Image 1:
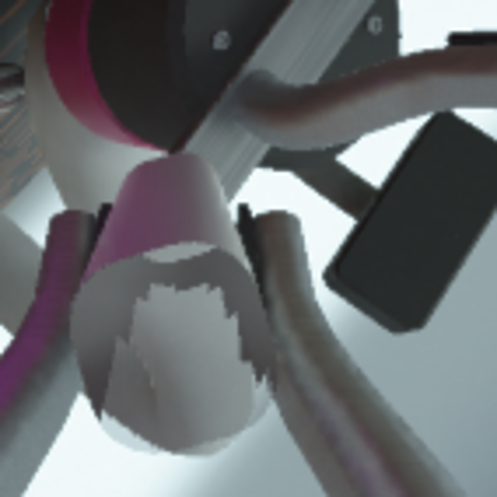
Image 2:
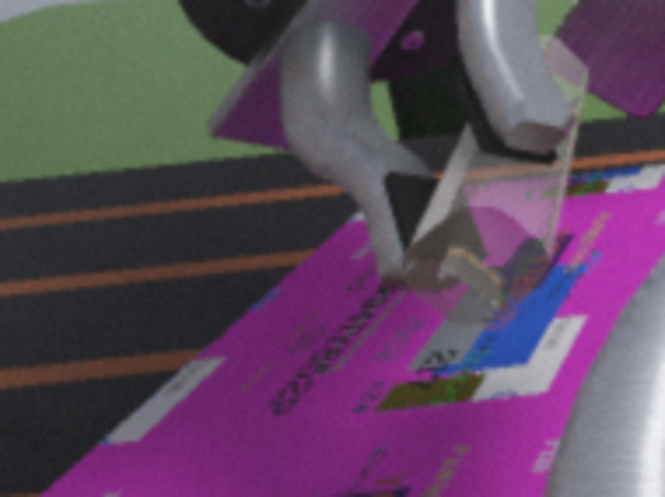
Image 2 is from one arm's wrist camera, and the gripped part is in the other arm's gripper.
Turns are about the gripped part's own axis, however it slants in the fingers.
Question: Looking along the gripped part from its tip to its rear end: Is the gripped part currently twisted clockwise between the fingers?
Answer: yes
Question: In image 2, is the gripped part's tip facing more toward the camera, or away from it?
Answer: toward
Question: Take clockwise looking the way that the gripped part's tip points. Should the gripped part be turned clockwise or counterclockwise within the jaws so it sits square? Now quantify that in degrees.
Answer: clockwise, 15.8°
